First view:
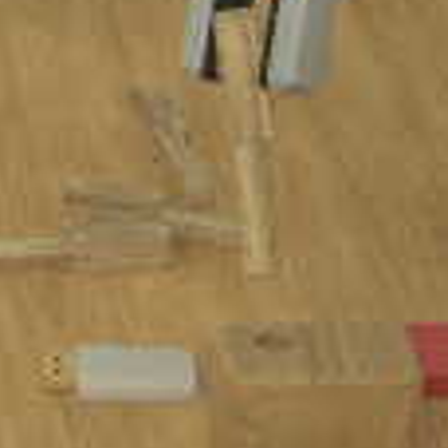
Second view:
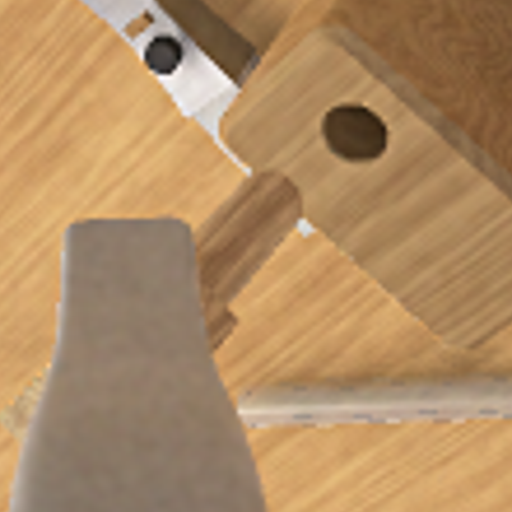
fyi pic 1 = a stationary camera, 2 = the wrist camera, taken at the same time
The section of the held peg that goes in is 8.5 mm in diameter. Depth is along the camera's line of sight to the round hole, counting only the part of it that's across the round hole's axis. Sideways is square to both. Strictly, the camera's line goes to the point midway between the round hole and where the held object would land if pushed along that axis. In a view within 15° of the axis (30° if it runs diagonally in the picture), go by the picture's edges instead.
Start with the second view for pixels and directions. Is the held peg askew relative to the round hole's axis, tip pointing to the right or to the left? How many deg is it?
Right, 5 degrees

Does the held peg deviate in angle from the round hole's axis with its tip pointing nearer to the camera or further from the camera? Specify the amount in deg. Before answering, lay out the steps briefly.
Tip at (273, 197)
20 mm back along its center line: (215, 263)
If it were straight, that would be at (216, 292)
The difference has a component of 22.6 px nearer to the camera
At about 6.45 px/mm, that's 22.6 / 6.45 = 3.5 mm
Its tail end leans asin(3.5 / 20) = 10° that way, so its tip points further from the camera
So: Further, 10 degrees
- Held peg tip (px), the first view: (263, 274)
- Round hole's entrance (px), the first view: (274, 341)
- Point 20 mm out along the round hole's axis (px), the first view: (280, 264)
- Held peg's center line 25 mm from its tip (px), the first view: (254, 168)
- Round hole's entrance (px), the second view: (355, 134)
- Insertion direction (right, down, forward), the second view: [0.41, -0.48, 0.77]
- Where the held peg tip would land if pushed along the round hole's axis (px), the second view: (321, 120)
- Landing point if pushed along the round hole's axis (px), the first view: (257, 345)
